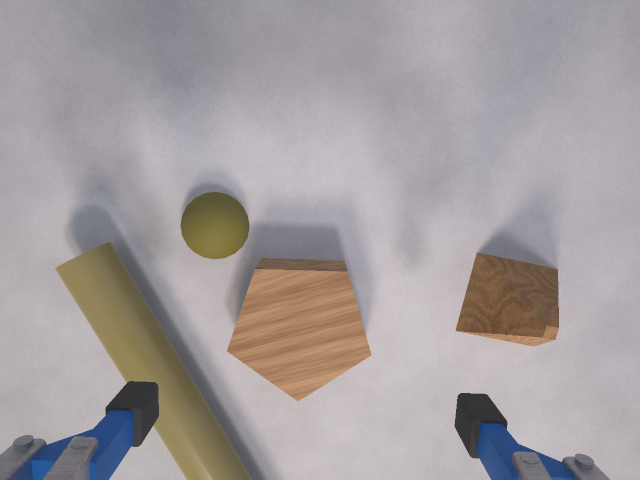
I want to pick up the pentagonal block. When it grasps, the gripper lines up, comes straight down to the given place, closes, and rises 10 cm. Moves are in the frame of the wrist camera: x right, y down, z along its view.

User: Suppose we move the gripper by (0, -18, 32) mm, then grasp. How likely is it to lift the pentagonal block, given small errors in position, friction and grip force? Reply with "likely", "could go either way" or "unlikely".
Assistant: unlikely
